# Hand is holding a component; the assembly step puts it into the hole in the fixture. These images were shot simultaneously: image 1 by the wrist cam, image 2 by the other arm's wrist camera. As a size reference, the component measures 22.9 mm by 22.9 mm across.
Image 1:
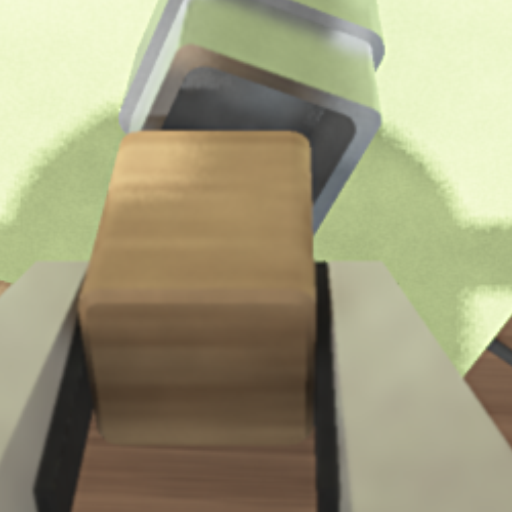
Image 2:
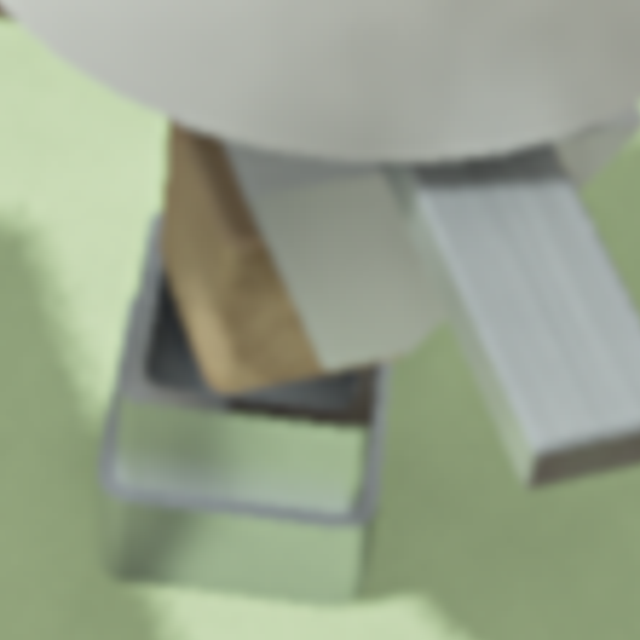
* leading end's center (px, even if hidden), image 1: [218, 199]
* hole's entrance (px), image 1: [244, 158]
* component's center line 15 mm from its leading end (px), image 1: [208, 295]
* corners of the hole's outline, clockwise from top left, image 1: [192, 60], [363, 121], [290, 245], [130, 193]
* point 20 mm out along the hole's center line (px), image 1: [236, 278]
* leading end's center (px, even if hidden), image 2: [282, 300]
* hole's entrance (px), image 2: [258, 316]
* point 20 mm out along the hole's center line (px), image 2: [271, 198]
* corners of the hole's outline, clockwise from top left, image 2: [168, 225], [371, 250], [353, 413], [140, 385]
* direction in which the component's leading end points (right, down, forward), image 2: [-0.07, 0.64, 0.77]
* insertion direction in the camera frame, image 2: [-0.07, 0.64, 0.77]
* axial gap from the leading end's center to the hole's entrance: 6.2 mm
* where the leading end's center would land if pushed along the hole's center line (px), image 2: [278, 335]
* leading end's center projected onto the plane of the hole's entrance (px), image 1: [221, 166]
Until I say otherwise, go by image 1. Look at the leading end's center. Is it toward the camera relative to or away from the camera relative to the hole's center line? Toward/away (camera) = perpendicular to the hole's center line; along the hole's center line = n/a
away
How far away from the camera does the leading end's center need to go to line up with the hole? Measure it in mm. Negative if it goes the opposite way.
-1.6
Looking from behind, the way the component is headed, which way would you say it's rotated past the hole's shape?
Counterclockwise.
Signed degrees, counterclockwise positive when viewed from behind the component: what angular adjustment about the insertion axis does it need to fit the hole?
-23.5
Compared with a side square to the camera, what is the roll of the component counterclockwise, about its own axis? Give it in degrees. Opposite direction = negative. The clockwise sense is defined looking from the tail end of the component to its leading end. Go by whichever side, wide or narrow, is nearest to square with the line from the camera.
6.3
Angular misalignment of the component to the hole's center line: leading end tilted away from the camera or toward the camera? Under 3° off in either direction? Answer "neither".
neither
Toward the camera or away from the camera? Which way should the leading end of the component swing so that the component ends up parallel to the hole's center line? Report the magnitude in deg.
0.0°
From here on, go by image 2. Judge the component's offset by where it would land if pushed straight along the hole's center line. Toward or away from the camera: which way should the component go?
Away from the camera
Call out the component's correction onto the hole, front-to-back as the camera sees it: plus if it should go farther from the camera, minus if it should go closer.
+2.3 mm
